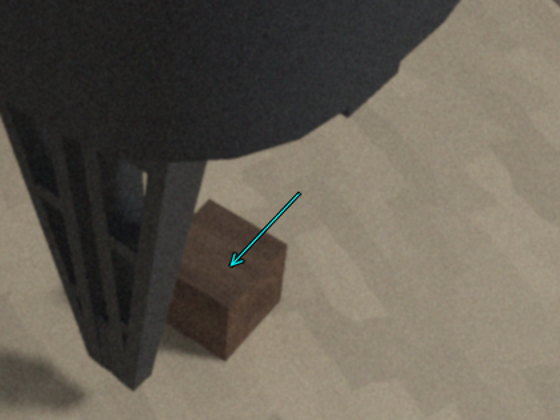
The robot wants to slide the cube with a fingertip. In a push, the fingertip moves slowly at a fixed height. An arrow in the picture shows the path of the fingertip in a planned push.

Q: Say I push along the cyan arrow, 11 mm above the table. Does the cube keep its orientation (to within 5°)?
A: Yes.
